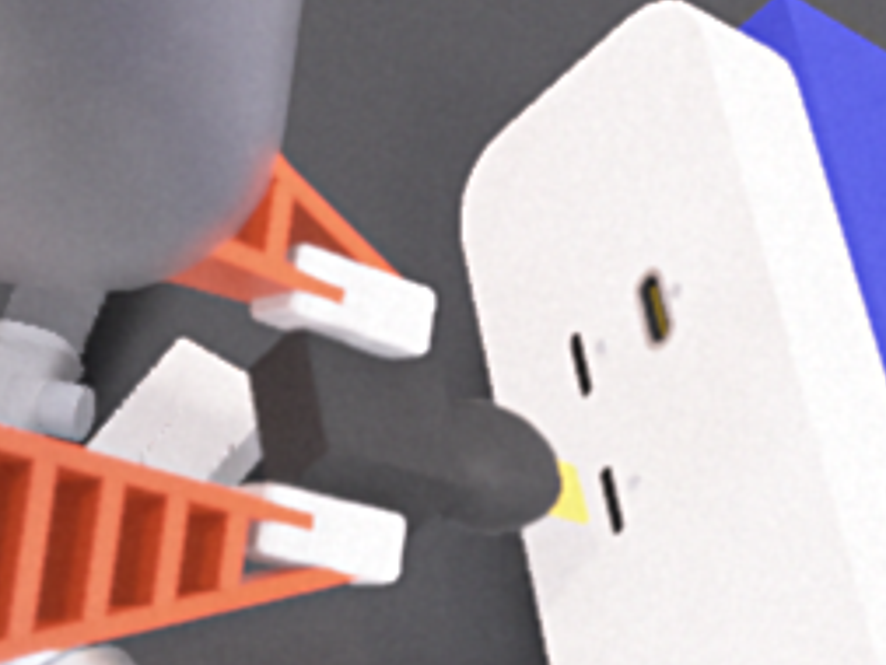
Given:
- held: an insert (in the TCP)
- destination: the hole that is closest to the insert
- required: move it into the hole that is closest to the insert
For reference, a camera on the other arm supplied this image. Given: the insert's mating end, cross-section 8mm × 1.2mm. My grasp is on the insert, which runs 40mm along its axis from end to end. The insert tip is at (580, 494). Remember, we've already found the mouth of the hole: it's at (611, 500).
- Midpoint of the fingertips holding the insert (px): (393, 437)
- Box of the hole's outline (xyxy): [599, 465, 624, 535]
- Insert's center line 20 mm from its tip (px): (442, 454)
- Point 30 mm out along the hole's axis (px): (408, 441)
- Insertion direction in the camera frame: [0.70, 0.15, 0.70]
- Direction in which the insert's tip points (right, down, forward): [0.70, 0.15, 0.70]
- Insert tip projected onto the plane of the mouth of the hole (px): (622, 506)
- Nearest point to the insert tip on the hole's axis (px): (569, 487)

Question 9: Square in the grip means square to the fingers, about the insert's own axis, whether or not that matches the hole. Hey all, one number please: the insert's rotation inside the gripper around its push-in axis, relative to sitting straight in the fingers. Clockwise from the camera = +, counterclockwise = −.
-29°

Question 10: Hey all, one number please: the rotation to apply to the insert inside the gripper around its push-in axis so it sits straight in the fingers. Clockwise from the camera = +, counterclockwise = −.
29°

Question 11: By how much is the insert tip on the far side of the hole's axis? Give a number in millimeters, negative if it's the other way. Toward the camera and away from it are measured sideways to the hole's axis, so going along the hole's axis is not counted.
-2.1

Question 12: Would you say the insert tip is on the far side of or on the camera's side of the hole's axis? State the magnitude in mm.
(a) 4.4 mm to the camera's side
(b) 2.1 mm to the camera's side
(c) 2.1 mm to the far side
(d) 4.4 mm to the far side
b
